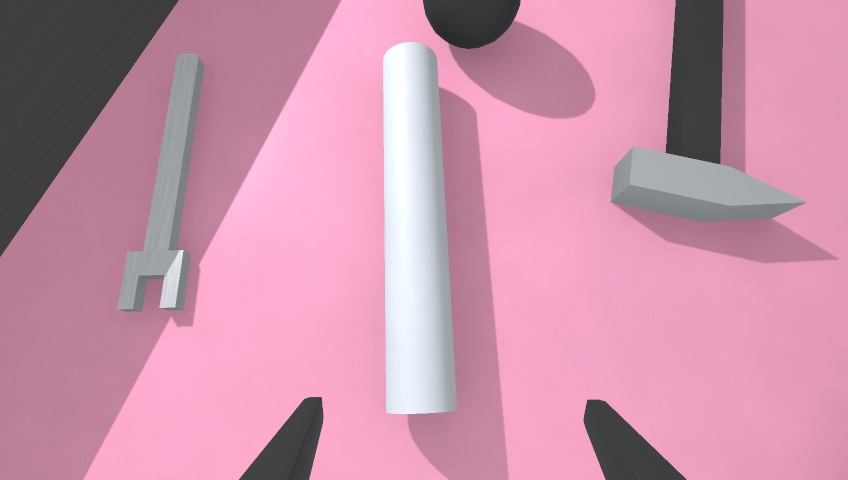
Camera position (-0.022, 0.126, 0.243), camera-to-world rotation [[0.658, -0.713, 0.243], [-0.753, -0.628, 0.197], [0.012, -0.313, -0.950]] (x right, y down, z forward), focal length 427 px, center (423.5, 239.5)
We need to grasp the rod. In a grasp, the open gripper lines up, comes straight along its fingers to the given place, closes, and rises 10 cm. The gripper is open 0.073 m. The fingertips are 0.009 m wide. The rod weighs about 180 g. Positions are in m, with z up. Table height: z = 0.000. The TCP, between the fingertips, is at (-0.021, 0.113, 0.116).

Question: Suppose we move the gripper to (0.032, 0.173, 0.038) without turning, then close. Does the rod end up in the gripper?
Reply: No

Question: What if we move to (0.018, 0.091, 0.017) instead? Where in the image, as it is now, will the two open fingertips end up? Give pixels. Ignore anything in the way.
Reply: (449, 366) and (592, 367)

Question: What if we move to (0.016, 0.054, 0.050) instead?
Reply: (520, 428) and (695, 430)

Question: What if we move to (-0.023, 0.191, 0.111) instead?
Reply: (151, 242) and (378, 245)
